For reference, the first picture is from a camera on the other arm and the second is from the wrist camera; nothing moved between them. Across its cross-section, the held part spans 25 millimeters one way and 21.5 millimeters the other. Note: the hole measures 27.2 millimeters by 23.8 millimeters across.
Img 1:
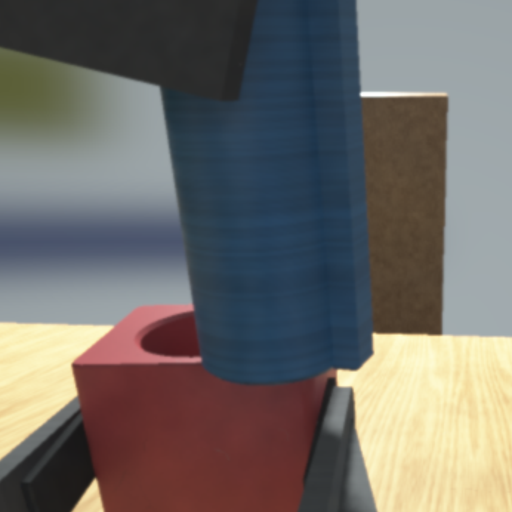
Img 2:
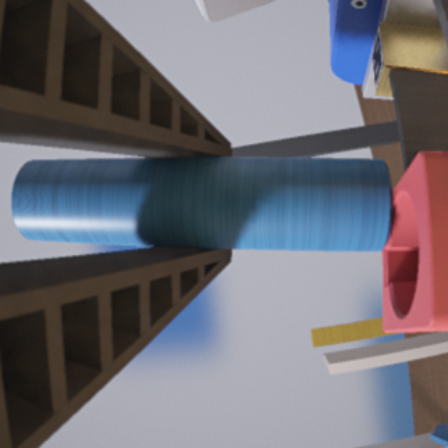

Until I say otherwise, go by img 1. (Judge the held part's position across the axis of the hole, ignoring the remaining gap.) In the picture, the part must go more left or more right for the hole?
More left

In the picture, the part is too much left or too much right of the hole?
Too much right

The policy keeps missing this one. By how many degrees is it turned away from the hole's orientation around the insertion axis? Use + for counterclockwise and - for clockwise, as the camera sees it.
-17°

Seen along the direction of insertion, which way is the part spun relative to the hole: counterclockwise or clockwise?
It's spun clockwise.

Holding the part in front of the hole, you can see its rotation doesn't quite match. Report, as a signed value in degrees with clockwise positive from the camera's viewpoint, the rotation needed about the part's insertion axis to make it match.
-17 degrees

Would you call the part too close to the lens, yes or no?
Yes

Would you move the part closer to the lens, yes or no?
No

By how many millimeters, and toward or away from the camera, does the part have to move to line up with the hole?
17.0 mm away from the camera.
